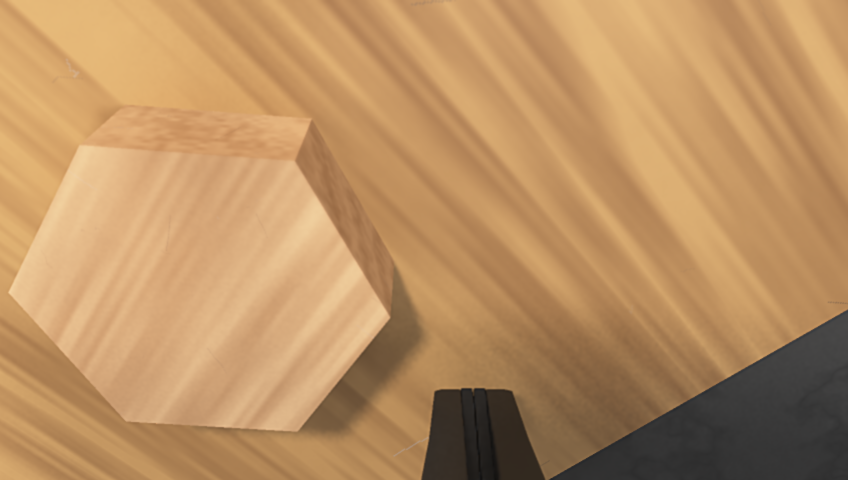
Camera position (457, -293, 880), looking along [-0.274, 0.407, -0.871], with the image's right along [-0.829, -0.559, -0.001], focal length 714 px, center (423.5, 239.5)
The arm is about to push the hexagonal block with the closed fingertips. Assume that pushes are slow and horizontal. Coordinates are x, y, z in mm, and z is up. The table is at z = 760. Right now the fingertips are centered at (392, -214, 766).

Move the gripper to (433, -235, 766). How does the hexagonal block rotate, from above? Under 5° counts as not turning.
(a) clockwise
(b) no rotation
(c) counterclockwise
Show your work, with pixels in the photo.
The push goes from (472, 399) to (355, 230).
In the photo, it goes mostly up.
The center of mass is at (215, 275). Projected to the push's height, it's at (219, 266).
The push's line passes right of the center of mass.
Pushing up, right of the center of mass, turns it counterclockwise.
Answer: c
